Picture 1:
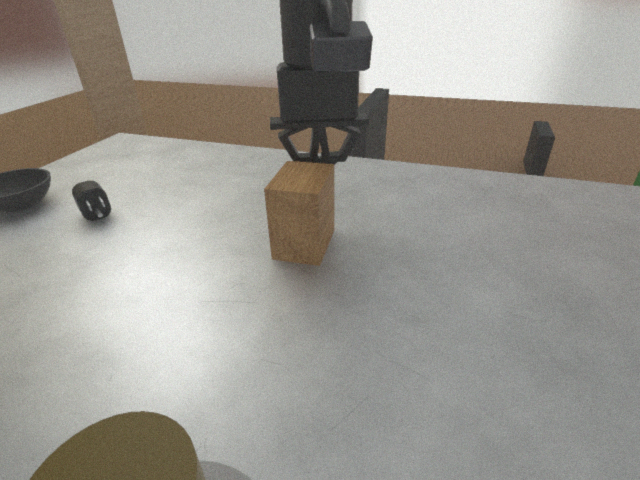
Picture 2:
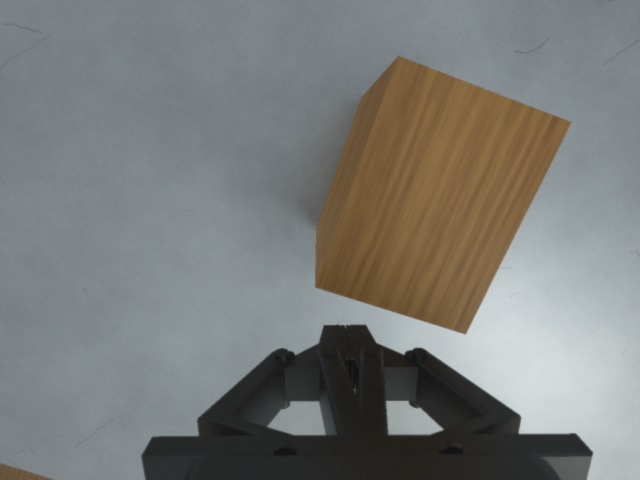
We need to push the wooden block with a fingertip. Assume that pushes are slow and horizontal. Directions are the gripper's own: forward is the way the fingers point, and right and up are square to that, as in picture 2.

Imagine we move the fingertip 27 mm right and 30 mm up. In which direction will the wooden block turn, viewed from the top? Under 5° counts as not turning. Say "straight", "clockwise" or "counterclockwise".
counterclockwise

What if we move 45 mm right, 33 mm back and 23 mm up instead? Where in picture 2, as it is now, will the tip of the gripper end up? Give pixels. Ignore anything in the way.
(516, 325)

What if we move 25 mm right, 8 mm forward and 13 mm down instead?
(401, 356)

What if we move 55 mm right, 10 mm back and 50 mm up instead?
(520, 215)
